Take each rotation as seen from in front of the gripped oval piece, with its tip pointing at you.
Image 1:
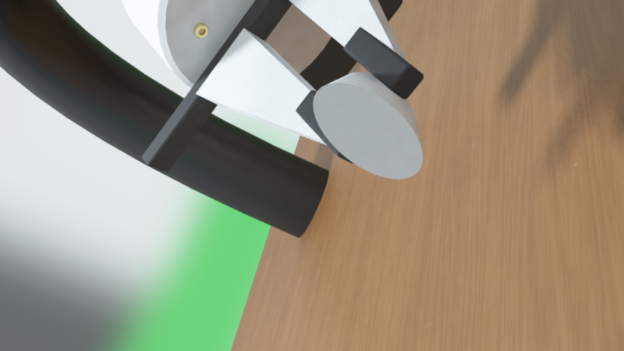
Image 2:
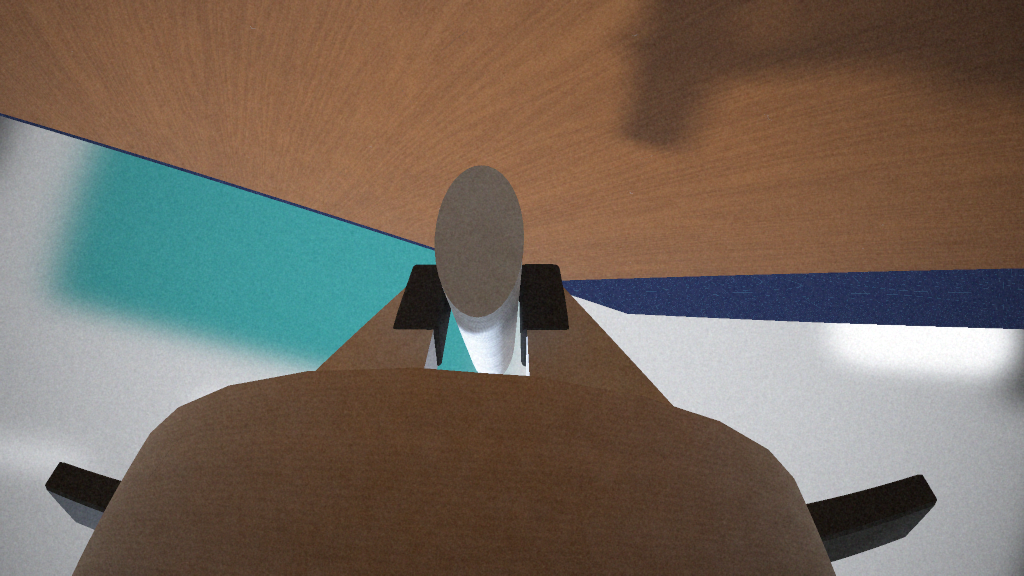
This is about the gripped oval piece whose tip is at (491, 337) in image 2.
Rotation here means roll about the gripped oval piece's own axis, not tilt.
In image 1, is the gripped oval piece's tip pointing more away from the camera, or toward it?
toward
